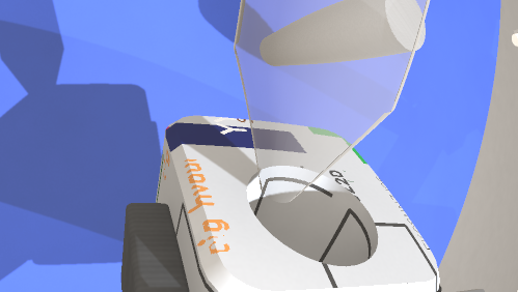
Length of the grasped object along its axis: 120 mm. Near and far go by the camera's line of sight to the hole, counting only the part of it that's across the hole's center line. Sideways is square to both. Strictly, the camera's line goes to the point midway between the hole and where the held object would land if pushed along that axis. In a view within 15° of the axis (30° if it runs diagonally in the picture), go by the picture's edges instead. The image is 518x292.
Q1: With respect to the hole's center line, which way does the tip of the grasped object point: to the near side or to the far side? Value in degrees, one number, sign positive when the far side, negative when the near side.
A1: 0.0

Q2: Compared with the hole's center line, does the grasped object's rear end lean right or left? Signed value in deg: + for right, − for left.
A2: 0.0

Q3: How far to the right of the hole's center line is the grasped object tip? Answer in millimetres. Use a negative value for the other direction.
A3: -7.3
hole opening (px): (315, 209)
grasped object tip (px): (276, 191)
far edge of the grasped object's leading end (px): (281, 182)
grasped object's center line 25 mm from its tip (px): (322, 47)
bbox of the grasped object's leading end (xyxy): [260, 180, 293, 202]
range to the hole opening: 6.7 cm
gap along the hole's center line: 1.0 mm
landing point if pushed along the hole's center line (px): (275, 195)
